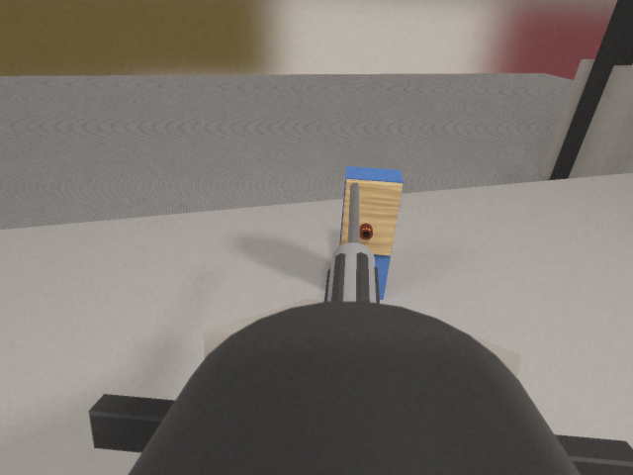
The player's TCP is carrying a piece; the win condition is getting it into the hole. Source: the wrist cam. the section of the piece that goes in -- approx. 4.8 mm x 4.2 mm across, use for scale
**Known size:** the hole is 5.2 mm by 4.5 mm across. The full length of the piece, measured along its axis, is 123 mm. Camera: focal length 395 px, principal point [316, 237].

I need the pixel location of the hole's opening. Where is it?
[365, 234]
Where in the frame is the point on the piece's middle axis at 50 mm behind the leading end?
[353, 234]
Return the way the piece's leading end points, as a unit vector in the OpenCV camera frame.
[0.09, -0.52, 0.85]
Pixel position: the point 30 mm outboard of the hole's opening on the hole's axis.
[366, 261]
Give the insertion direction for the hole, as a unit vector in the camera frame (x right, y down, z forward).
[0.09, -0.52, 0.85]
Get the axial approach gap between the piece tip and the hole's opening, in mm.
24 mm
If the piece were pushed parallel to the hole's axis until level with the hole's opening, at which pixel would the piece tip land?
[355, 169]
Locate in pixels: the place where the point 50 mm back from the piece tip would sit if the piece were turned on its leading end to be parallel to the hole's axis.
[353, 234]
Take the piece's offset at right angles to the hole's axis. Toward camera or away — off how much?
44 mm toward the camera.
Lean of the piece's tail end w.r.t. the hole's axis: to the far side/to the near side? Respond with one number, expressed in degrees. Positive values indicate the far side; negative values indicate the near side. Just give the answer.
0.0
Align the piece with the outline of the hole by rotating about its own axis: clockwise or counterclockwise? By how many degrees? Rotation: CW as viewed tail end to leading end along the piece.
Unclear from this view: probably between 26.0° clockwise and 10.0° counterclockwise. I'd look again from closer, or from another side.
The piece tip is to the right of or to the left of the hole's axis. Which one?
Left
